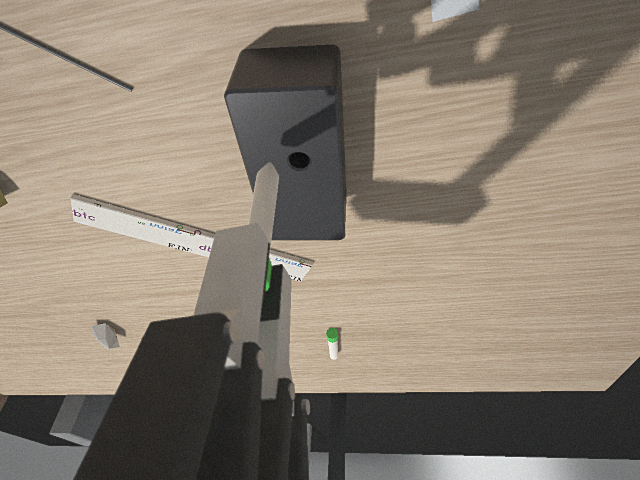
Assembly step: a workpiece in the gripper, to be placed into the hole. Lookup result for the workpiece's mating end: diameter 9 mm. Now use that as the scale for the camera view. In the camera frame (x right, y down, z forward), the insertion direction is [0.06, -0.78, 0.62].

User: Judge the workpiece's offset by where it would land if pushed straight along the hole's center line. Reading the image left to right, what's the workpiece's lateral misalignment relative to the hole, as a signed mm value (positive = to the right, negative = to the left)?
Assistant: -12.2 mm
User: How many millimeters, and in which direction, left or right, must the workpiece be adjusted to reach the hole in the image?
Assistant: 12.2 mm, right
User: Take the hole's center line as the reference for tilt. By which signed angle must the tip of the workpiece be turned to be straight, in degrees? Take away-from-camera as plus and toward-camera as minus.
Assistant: -4°
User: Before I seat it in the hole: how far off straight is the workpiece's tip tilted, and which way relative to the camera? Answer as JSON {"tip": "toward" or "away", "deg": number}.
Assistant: {"tip": "away", "deg": 4}
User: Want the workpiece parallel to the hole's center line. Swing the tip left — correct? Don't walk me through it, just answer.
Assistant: No
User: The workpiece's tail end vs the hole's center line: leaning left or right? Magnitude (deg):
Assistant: Right, 2°
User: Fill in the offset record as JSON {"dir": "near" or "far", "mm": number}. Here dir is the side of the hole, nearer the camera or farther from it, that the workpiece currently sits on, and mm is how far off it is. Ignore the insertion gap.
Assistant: {"dir": "near", "mm": 4.3}
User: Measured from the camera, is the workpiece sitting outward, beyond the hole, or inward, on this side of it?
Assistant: Inward
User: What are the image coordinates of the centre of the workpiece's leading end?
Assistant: x=269, y=164
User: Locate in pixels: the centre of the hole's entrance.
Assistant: x=299, y=161
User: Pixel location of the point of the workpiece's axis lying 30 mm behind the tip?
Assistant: x=262, y=214
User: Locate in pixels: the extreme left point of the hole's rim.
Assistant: x=288, y=159
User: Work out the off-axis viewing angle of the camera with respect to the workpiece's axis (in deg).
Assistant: 38°
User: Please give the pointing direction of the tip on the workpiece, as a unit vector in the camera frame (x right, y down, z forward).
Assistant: [0.01, -0.74, 0.67]
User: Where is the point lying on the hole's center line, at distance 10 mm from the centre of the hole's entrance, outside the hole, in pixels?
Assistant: x=297, y=177
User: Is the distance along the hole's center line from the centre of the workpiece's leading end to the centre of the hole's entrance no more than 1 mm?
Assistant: No
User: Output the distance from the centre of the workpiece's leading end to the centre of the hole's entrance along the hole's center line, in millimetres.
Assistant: 10.1 mm
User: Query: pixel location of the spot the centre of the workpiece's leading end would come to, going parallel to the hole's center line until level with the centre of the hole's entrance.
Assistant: x=273, y=148
